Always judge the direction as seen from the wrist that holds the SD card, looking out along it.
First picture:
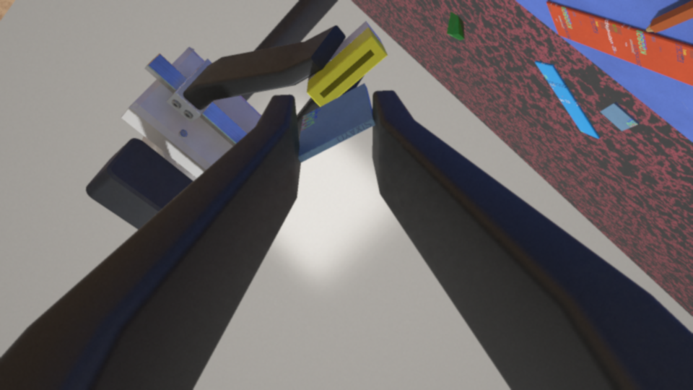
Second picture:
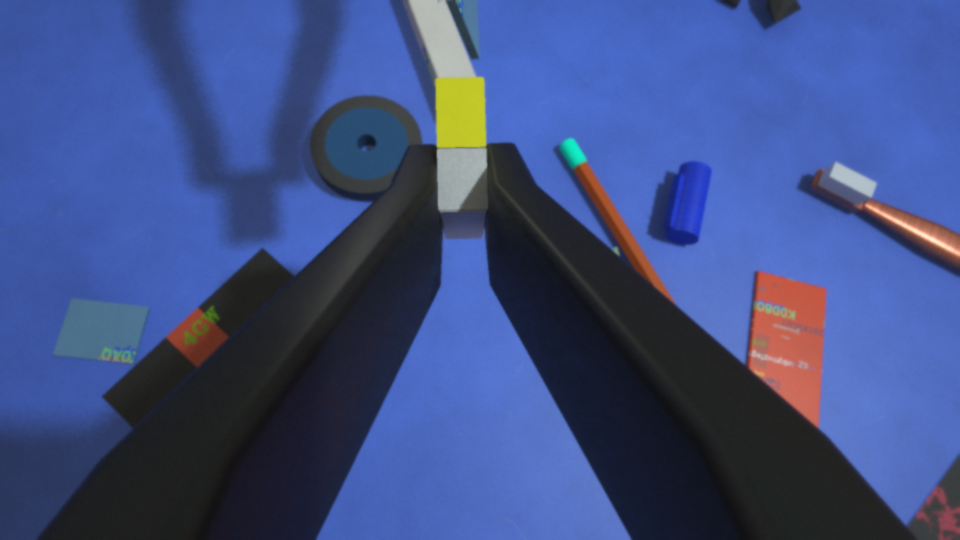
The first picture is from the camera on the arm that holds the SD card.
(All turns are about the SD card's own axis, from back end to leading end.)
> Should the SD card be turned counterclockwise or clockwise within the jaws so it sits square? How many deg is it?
clockwise, 27°
